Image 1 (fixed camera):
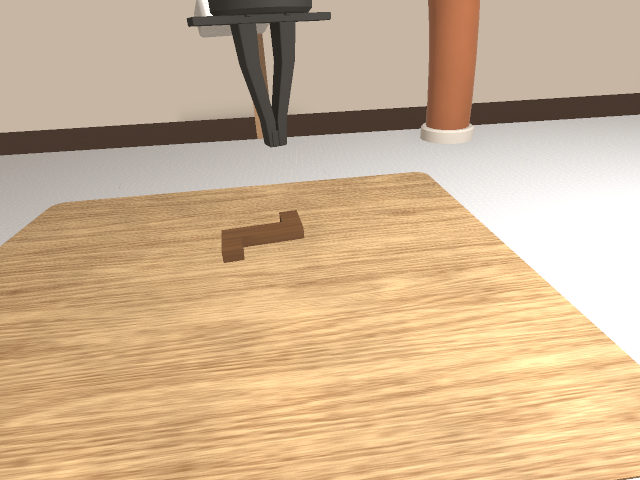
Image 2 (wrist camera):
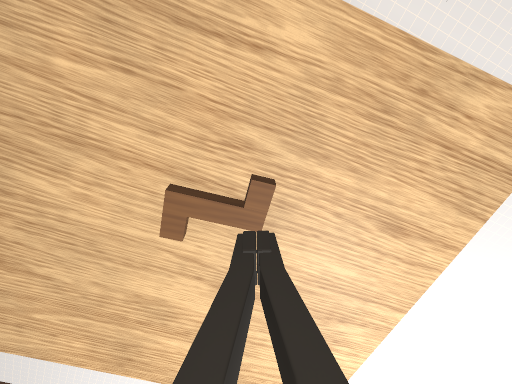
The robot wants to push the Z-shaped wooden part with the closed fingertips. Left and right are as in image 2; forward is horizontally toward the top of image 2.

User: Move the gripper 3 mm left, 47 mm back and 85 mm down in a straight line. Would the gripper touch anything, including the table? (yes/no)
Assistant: yes
